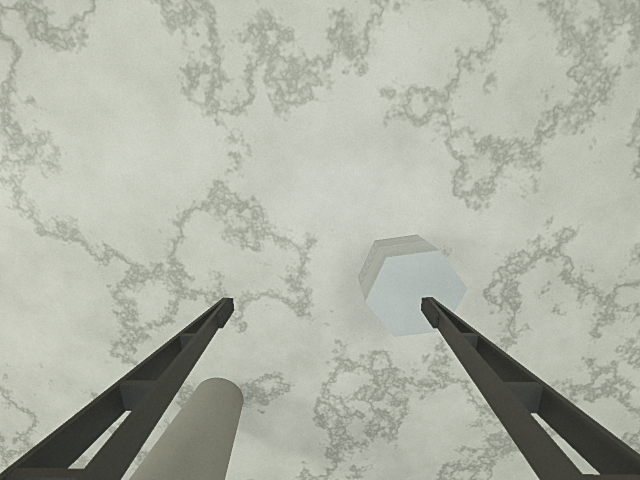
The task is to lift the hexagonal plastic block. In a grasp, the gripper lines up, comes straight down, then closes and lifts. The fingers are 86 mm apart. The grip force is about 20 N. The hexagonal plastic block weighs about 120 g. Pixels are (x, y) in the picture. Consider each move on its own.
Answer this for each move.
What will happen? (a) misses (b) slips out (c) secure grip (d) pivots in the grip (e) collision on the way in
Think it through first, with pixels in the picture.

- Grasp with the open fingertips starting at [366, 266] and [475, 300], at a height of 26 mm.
Way in: clear.
The fingers overlap it by 19 mm from their tips.
Width at the pads: 58 mm
Once gripped, the pads press on it head-on.
Weight: about 120 g
Center of mass: [406, 282], 4 mm horizontally from the middle of where it's gripped
The pads can hold that.
Answer: c

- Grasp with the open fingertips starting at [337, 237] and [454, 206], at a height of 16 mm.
Way in: clear.
Between the pads: nothing. They close 10 mm to the side of it.
Answer: a

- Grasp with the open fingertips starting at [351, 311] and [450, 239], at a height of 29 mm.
Way in: clear.
The fingers overlap it by 15 mm from their tips.
Width at the pads: 58 mm
Once gripped, the pads press on it head-on.
Weight: about 120 g
Center of mass: [406, 282], 10 mm horizontally from the middle of where it's gripped
The pads can hold that.
Answer: c

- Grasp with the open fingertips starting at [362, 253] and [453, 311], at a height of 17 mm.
Way in: clear.
The fingers overlap it by 27 mm from their tips.
Width at the pads: 60 mm
Once gripped, the pads press on it about 10° from head-on.
Weight: about 120 g
Center of mass: [406, 282], 1 mm horizontally from the middle of where it's gripped
The pads can hold that.
Answer: c

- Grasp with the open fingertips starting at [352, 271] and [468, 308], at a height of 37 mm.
Way in: clear.
The fingers overlap it by 7 mm from their tips.
Width at the pads: 58 mm
Once gripped, the pads press on it head-on.
Weight: about 120 g
Center of mass: [406, 282], 0 mm horizontally from the middle of where it's gripped
The pads can hold that.
Answer: c

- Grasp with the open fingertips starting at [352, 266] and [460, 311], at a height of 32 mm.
Way in: clear.
The fingers overlap it by 12 mm from their tips.
Width at the pads: 58 mm
Once gripped, the pads press on it head-on.
Weight: about 120 g
Center of mass: [406, 282], 2 mm horizontally from the middle of where it's gripped
The pads can hold that.
Answer: c
